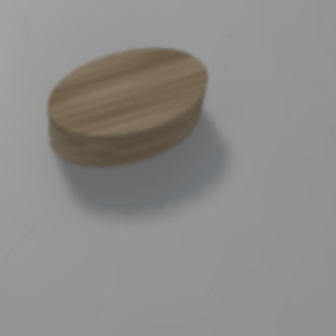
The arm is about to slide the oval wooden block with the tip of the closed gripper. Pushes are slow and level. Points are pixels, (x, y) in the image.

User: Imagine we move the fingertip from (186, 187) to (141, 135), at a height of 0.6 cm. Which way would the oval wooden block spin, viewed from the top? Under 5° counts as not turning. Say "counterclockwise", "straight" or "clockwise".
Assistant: straight
